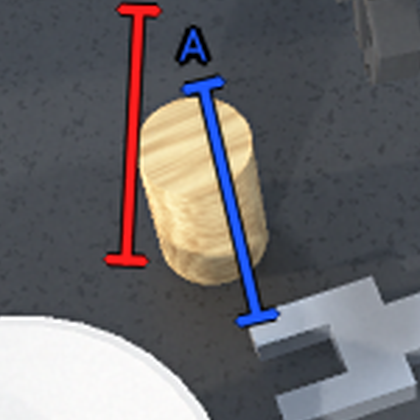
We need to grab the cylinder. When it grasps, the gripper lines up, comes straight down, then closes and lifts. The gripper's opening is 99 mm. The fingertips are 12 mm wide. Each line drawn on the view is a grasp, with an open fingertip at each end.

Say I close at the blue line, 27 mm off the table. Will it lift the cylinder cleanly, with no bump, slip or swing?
Yes
